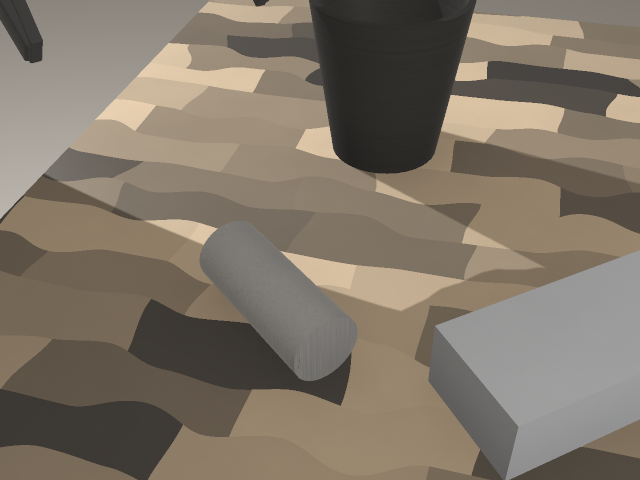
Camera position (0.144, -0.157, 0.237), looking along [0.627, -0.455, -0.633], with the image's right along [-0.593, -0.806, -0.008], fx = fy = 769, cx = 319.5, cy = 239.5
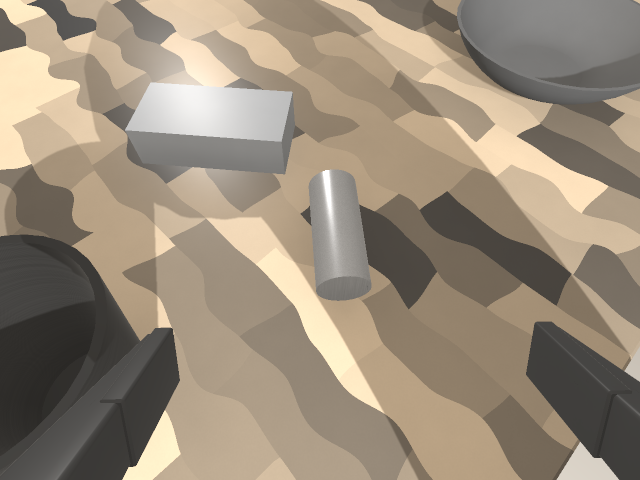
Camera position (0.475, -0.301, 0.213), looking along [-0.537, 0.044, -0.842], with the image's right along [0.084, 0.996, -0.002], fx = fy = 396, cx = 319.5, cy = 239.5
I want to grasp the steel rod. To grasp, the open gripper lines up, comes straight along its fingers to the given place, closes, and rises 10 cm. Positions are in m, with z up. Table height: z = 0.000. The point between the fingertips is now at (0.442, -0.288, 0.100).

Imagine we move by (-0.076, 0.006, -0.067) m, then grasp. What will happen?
It slips out of the fingers as they lift.
